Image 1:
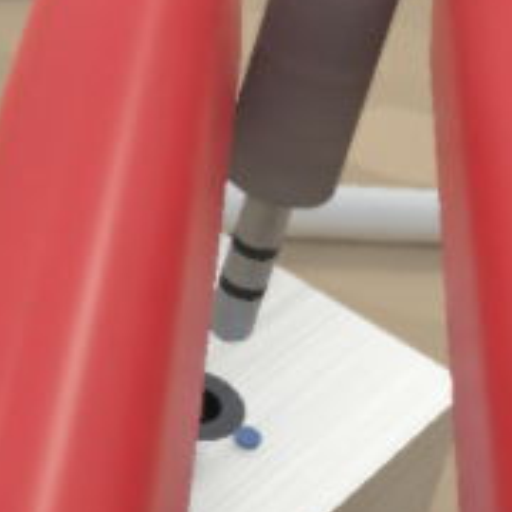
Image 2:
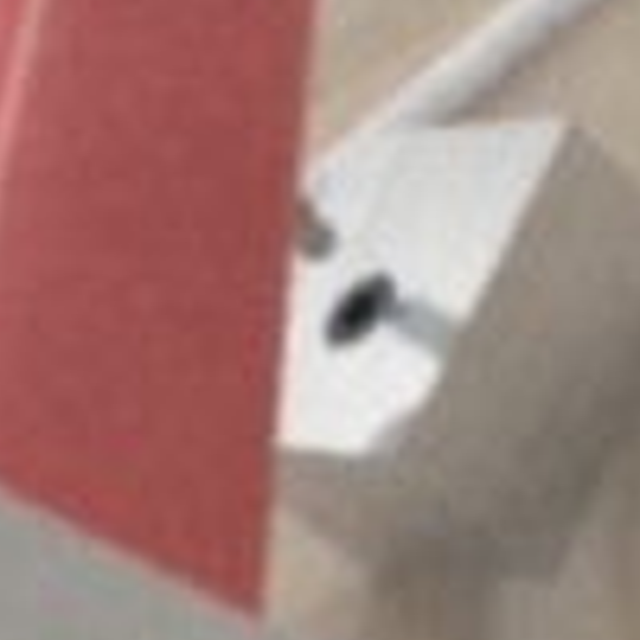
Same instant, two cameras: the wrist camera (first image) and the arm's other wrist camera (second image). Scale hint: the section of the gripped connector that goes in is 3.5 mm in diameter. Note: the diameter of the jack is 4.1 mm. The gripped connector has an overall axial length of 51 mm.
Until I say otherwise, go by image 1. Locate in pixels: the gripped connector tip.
(227, 331)
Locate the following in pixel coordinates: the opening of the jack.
(194, 404)
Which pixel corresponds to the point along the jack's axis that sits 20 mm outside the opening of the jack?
(254, 176)
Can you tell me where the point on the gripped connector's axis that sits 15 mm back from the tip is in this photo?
(281, 160)
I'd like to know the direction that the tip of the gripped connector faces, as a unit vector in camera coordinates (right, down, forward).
[-0.27, 0.89, 0.36]
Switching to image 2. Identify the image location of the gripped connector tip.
(326, 250)
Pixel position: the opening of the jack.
(359, 310)
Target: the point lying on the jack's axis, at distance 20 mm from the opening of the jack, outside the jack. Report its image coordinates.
(190, 160)
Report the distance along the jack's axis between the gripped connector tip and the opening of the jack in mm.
5.6 mm
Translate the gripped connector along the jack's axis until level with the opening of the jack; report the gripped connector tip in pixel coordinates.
(371, 290)
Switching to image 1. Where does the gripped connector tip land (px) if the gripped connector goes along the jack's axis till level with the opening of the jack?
(211, 392)
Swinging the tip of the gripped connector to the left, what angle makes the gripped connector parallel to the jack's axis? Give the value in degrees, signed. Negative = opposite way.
-2
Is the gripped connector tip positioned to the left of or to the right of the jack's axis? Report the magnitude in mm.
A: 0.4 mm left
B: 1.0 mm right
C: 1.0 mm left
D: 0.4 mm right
B
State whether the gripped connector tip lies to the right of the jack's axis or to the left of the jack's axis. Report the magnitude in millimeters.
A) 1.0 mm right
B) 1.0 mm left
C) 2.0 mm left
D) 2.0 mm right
A
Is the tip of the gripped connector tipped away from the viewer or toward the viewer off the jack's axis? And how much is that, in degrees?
0 degrees
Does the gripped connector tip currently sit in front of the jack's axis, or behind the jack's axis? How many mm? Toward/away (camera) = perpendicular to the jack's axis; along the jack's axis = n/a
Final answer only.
1.8 mm behind
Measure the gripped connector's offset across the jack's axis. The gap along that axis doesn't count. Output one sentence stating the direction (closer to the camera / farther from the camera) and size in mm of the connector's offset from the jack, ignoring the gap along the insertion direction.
The connector is 1.8 mm farther from the camera.
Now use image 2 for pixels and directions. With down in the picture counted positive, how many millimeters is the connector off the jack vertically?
-1.9 mm
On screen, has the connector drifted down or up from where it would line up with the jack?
Up
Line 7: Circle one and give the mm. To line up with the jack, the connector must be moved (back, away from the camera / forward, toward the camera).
Forward, toward the camera, 0.8 mm
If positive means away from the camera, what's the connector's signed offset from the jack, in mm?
+0.8 mm
